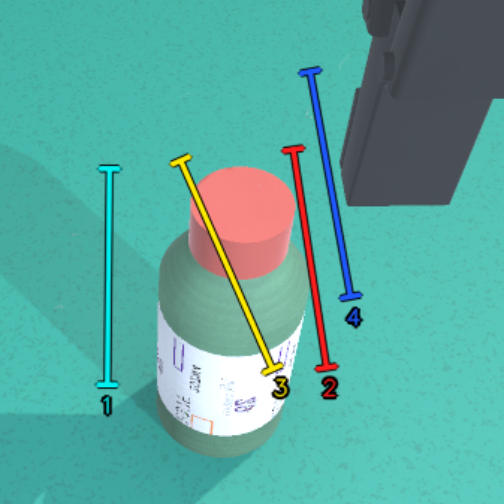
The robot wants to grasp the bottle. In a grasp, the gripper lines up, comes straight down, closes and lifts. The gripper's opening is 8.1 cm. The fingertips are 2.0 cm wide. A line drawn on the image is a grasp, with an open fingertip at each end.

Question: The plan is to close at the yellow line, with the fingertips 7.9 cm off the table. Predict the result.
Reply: It's held firmly, and lifts cleanly.
